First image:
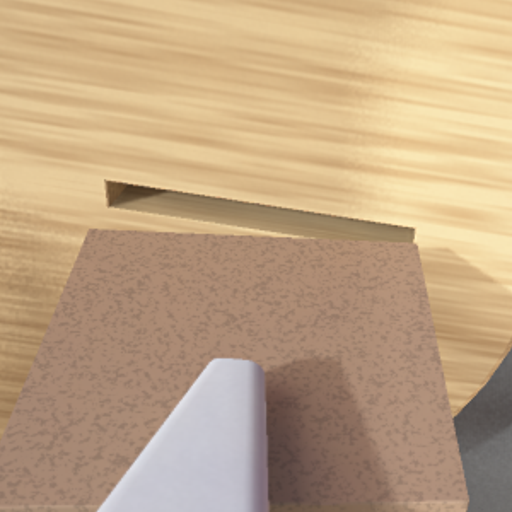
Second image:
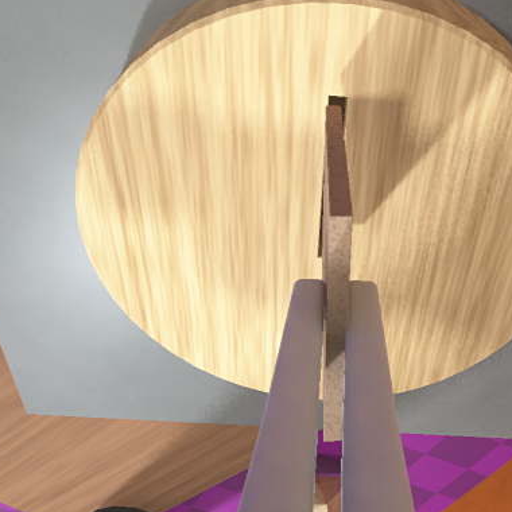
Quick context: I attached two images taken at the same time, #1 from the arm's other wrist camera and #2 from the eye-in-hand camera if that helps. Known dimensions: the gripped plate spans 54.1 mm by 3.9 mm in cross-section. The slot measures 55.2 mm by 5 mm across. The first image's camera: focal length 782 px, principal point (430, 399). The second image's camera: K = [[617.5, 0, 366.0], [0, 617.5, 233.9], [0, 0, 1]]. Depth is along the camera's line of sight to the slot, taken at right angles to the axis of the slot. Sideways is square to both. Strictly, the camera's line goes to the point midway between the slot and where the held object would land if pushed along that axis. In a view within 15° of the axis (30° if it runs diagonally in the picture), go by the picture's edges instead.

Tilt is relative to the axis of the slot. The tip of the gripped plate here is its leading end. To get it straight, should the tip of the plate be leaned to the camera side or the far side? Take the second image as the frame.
Lean it 8° to the camera side.

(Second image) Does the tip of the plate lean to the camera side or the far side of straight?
It leans to the far side, by 8°.

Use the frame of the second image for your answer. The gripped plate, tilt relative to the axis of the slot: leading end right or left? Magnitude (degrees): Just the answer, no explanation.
Left, 3 deg

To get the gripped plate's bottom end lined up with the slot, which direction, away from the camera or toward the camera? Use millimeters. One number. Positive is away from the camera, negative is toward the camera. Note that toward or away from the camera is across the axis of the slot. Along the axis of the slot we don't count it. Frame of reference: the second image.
1

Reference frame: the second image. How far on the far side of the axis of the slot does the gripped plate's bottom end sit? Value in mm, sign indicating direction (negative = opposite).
-1

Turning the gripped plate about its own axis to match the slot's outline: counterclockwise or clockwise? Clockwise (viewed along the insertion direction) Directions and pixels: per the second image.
Clockwise

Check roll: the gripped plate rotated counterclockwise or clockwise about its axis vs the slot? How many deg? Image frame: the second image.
Counterclockwise, 2 deg
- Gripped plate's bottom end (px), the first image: (258, 245)
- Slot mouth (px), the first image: (263, 218)
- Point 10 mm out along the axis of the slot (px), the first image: (251, 243)
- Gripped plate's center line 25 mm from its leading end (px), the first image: (250, 333)
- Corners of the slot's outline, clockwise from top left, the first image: (106, 181), (416, 229), (412, 254), (108, 207)
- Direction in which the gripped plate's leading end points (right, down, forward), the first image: [-0.12, -0.66, 0.74]
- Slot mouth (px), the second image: (331, 184)
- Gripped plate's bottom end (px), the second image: (330, 201)
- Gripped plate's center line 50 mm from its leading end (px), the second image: (335, 310)
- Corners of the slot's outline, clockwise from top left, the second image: (328, 95), (348, 97), (333, 258), (317, 257)
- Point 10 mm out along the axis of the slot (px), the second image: (330, 204)
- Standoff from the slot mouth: 10 mm
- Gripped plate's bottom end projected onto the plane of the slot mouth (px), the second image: (331, 180)
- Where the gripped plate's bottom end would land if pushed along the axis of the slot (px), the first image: (270, 219)
